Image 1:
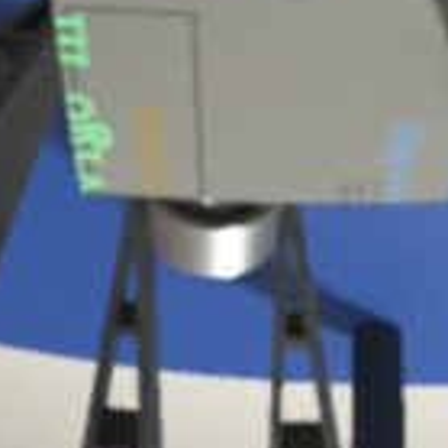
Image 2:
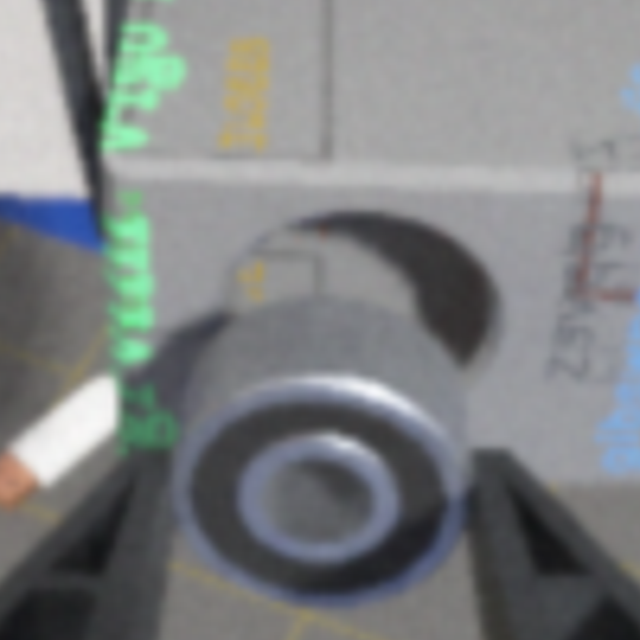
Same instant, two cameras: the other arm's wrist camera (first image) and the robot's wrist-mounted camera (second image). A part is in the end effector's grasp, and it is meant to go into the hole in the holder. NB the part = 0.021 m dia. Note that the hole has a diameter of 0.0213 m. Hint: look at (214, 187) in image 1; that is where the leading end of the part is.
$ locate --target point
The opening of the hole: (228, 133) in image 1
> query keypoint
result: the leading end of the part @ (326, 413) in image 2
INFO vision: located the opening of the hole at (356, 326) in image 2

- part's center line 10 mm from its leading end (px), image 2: (317, 499)
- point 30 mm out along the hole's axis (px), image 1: (231, 255)
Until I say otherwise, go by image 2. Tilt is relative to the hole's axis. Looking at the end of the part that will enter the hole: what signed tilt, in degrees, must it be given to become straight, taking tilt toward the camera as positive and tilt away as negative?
8°
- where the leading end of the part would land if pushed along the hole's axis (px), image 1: (212, 137)
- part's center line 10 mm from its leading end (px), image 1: (211, 232)
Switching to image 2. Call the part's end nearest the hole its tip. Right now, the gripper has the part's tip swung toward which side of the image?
Right
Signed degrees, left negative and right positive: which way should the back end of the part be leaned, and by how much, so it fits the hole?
+3°
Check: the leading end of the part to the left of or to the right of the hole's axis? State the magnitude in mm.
left, 2.3 mm
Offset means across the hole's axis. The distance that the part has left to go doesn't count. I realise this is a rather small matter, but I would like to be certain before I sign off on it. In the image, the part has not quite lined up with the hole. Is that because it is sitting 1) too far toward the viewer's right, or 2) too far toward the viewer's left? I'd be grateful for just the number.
2
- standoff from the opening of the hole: 11.0 mm
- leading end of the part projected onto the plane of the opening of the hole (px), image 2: (327, 315)
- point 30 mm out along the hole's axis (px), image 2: (360, 625)
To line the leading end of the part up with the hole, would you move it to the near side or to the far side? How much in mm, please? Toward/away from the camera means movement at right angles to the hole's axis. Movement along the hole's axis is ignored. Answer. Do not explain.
far side, 1.3 mm
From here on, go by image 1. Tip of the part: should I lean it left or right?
Left.
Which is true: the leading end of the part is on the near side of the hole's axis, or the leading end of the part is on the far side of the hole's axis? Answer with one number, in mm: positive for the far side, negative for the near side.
-1.0
